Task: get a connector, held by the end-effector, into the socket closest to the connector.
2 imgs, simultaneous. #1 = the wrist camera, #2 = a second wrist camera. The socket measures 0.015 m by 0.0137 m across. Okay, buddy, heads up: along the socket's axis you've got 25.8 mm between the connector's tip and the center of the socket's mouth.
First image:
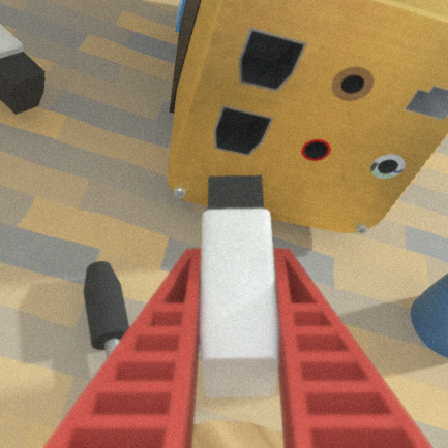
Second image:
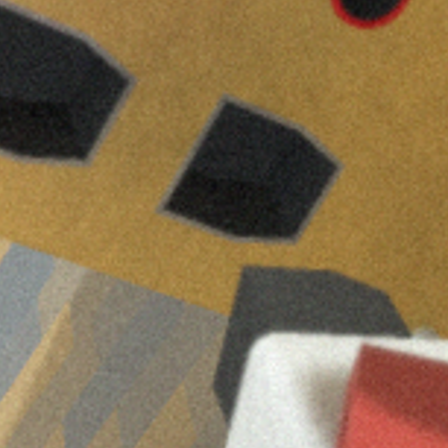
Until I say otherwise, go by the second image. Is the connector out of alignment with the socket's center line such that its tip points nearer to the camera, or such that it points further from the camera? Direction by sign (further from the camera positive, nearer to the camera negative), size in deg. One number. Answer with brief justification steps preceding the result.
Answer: If it were straight, the connector would be seen about 38° from end-on
It's seen about 38° from end-on
Its rear end leans 38 - 38 = 0°
Answer: 0
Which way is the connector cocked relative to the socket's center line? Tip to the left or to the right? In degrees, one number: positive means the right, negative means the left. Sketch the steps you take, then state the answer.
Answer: Tip at (301, 328)
10 mm back along its center line: (332, 392)
If it were straight, that would be at (331, 394)
The difference has a component of 2.3 px to the right
At about 11.55 px/mm, that's 2.3 / 11.55 = 0.2 mm
Its rear end leans asin(0.2 / 10) = 1° that way, so its tip points to the left
Answer: -1
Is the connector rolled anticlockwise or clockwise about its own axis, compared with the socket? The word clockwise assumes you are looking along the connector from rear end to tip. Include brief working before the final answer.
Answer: Across its tip, its midline runs from (226, 325) to (373, 332)
Matched to the socket, that would run from (234, 305) to (364, 350)
So it's rolled about 17° anticlockwise
Answer: Anticlockwise
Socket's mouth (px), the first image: (239, 132)
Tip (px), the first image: (235, 194)
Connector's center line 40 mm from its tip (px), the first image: (238, 337)
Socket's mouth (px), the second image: (255, 180)
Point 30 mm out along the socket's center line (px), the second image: (335, 345)
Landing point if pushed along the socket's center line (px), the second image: (237, 189)
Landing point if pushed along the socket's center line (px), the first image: (235, 127)
